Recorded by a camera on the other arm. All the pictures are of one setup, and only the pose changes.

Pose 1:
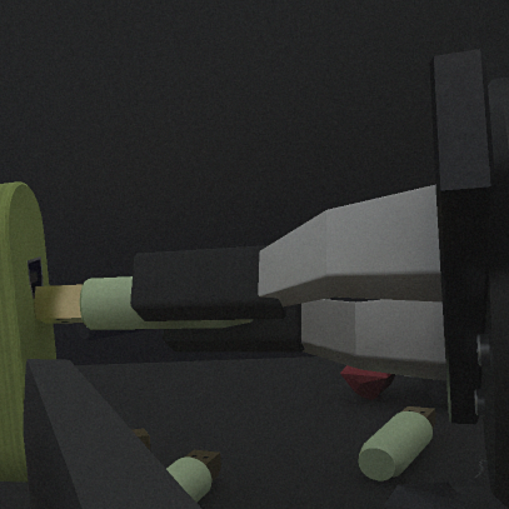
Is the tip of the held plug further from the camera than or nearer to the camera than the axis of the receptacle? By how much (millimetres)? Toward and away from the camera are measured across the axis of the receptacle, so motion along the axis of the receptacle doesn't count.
1 mm further

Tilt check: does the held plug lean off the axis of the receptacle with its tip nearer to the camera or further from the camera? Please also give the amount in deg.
6° further

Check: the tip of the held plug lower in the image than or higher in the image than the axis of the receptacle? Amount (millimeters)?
7 mm lower

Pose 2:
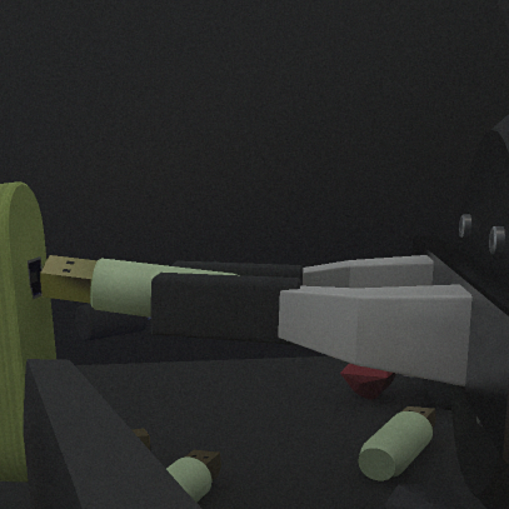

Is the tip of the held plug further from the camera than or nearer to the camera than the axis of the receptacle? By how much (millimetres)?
0 mm

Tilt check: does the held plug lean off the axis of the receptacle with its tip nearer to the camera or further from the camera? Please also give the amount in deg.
5° nearer

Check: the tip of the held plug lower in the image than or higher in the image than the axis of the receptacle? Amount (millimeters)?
0 mm
